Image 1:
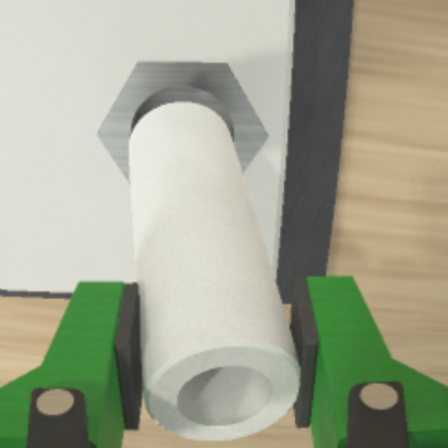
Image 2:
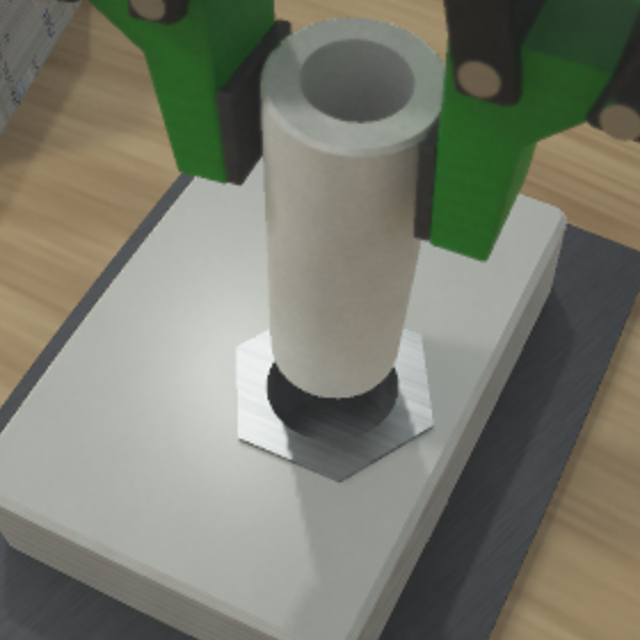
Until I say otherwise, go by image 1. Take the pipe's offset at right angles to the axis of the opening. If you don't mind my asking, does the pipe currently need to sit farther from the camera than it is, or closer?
farther

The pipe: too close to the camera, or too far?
Too close

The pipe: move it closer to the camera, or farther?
Farther

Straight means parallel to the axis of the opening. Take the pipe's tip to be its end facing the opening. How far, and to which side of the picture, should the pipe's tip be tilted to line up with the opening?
8° to the right

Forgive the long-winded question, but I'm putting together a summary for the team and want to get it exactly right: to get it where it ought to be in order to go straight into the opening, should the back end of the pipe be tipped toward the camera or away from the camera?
Toward

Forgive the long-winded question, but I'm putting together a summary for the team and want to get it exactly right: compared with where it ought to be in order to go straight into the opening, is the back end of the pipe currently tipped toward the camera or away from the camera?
Away
